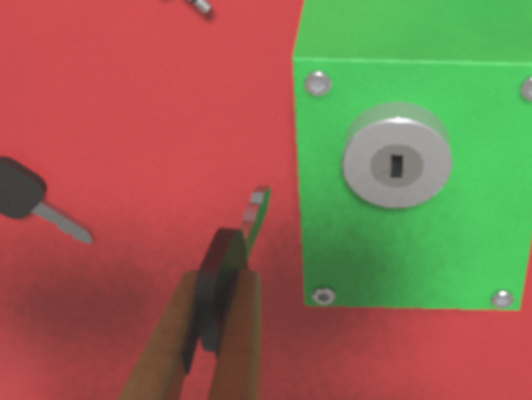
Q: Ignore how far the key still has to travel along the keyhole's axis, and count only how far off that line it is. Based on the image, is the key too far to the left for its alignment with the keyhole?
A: Yes

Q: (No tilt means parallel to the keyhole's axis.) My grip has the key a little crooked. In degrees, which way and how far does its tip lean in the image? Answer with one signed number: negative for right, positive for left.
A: -6.8°
